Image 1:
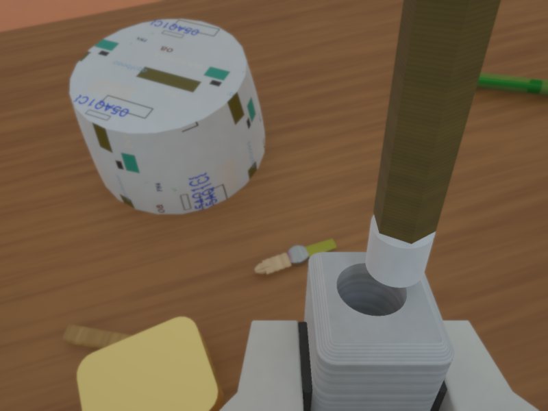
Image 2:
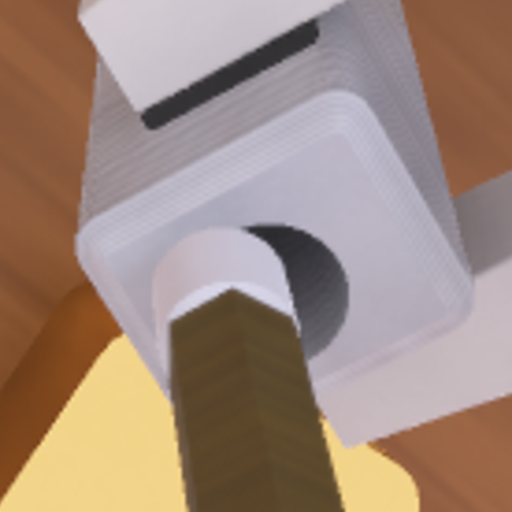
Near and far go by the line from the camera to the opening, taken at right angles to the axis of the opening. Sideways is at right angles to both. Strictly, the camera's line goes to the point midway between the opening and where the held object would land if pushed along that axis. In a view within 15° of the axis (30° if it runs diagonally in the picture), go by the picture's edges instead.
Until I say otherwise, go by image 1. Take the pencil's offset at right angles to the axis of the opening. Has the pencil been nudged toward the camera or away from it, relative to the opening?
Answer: Away from it

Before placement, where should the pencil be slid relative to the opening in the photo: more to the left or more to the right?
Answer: It should be slid more to the left.

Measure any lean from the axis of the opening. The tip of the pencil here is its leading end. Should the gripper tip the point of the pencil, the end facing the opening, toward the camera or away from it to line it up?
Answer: Toward the camera

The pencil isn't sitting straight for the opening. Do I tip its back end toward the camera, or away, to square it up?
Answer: Away

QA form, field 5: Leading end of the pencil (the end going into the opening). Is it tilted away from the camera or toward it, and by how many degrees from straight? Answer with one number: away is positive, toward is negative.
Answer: 4.1°
